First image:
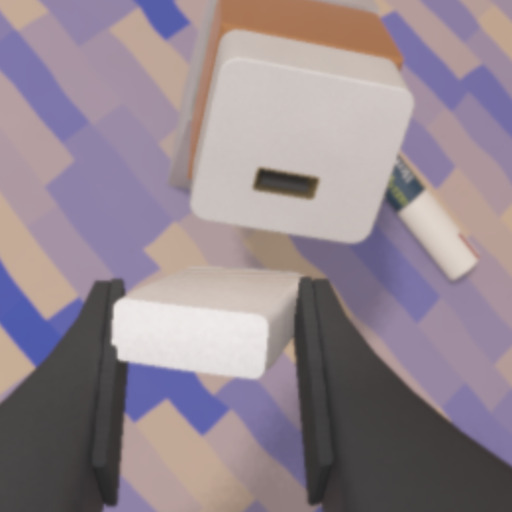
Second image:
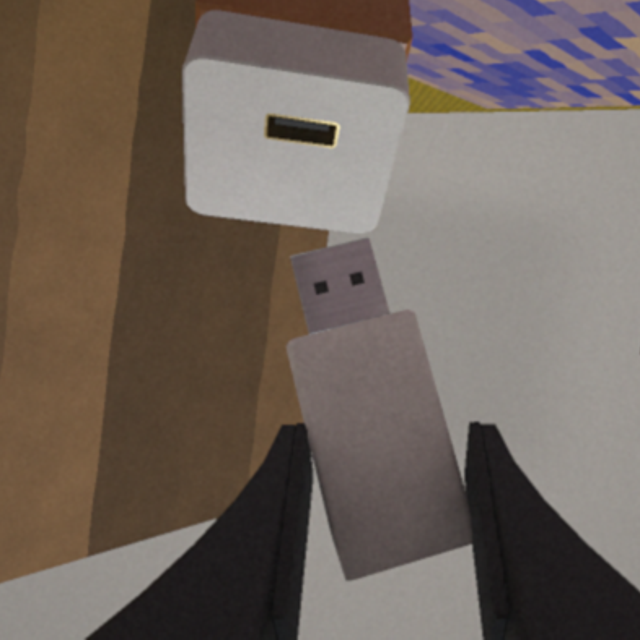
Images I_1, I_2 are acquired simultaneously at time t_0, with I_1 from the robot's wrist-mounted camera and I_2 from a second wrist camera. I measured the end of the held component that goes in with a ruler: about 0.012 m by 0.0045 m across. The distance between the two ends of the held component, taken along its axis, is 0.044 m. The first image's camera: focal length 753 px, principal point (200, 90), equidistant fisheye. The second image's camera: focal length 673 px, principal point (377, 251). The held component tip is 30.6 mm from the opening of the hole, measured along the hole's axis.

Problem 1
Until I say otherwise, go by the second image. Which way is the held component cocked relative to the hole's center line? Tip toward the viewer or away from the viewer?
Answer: Toward

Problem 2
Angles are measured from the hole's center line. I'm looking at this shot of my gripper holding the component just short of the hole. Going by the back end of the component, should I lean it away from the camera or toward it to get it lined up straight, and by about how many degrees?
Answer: Toward the camera, 28°

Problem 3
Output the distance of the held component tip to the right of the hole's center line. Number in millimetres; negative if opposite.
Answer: +6.1

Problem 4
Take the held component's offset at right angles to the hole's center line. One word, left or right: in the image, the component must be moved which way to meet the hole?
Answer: left

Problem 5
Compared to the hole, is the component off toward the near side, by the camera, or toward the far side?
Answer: Toward the near side, 1.8 mm.

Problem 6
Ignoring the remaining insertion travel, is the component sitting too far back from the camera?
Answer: No.

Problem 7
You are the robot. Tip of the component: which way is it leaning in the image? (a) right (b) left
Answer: b

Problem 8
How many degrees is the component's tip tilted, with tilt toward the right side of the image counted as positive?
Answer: -18°

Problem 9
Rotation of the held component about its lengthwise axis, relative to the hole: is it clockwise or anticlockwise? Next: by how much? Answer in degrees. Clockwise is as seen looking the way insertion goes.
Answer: 12 degrees anticlockwise

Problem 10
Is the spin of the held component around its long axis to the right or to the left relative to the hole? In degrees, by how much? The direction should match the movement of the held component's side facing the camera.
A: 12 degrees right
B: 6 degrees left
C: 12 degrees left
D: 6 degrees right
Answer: C
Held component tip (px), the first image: (262, 282)
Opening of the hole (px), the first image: (286, 183)
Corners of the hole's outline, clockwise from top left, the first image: (258, 168), (318, 178), (312, 198), (253, 188)
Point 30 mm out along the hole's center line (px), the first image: (299, 275)
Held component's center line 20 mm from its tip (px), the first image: (235, 302)
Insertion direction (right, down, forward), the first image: [0.02, -0.41, 0.91]
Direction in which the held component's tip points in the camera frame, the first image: [0.27, 0.10, 0.96]
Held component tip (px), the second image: (329, 249)
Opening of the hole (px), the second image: (301, 130)
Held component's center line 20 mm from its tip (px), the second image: (363, 381)
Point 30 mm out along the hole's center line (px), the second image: (288, 251)
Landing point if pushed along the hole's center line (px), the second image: (335, 126)
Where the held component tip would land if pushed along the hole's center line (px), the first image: (255, 187)

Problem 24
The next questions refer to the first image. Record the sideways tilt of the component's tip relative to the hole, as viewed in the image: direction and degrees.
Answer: Right, 10°

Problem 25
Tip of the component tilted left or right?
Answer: Right
